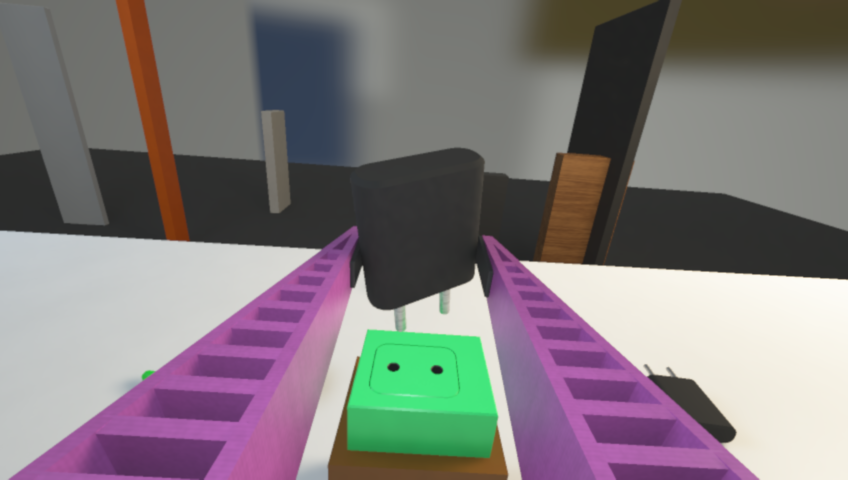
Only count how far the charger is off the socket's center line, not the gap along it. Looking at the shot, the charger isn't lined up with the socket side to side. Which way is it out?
Right

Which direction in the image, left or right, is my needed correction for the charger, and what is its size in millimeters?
Left, 1.5 mm

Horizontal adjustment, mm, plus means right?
-1.5 mm

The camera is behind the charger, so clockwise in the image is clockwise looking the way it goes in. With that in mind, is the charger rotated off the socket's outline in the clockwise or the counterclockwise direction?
It's rotated off in the counterclockwise direction.

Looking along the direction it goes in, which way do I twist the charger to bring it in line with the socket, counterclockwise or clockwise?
Twist it 27.2° clockwise.

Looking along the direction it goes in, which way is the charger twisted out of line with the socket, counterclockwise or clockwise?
It's twisted 27.2° counterclockwise out of line.

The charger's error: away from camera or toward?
Toward the camera.

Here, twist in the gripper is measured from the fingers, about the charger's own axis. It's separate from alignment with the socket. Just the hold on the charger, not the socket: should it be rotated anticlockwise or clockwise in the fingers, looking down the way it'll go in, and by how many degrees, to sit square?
Clockwise, 27.7°

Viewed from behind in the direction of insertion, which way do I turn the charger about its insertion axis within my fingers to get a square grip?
Clockwise

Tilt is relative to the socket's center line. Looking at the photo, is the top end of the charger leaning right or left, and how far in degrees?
Left, 4.4°

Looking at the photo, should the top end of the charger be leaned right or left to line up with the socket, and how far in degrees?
Right, 4.4°

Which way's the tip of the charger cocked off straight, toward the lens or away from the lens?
Away

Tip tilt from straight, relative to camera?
12.0° away from the camera.
